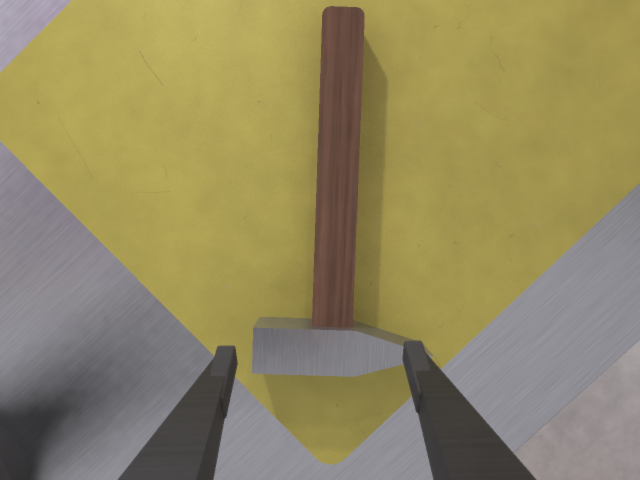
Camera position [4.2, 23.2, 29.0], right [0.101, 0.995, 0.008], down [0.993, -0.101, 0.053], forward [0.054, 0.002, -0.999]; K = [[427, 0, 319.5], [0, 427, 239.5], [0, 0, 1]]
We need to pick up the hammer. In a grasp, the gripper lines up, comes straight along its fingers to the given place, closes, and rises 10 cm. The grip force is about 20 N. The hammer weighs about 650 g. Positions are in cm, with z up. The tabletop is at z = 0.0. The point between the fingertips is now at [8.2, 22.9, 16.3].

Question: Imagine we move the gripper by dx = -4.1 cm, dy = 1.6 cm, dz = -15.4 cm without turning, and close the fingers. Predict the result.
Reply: It swings in the fingers, since they grip too far from its center of mass.

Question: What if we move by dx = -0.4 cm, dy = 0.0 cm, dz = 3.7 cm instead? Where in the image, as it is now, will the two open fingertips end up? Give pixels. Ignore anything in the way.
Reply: [202, 391] and [435, 385]

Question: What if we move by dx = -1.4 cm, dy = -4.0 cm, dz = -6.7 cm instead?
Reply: [173, 285] and [283, 282]
